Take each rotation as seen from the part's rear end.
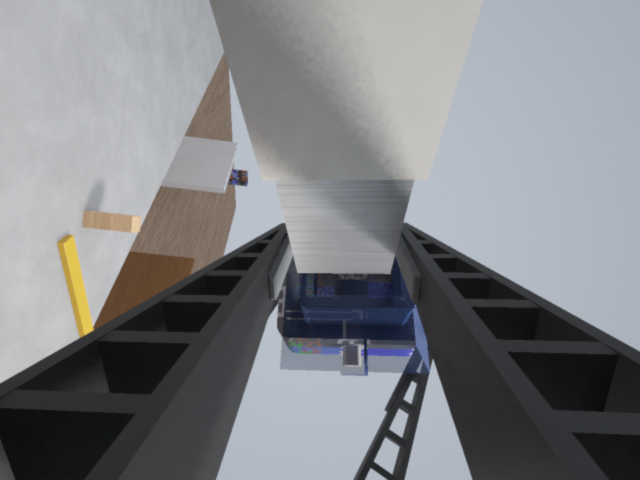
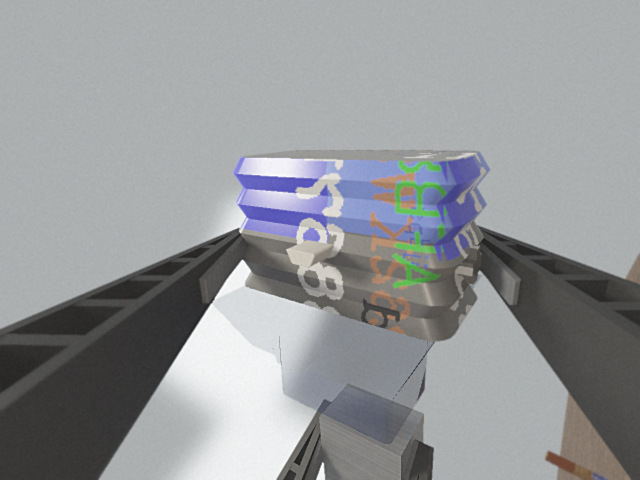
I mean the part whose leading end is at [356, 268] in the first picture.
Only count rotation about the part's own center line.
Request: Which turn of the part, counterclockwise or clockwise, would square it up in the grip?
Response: Counterclockwise
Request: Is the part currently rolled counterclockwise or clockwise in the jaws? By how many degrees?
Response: 30° clockwise
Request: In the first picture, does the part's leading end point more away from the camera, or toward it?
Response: Toward
